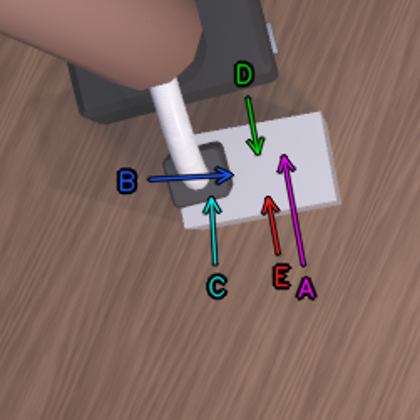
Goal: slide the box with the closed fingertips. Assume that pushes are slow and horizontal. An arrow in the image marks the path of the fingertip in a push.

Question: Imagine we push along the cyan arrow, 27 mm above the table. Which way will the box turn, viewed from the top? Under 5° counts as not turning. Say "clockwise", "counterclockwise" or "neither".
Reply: clockwise
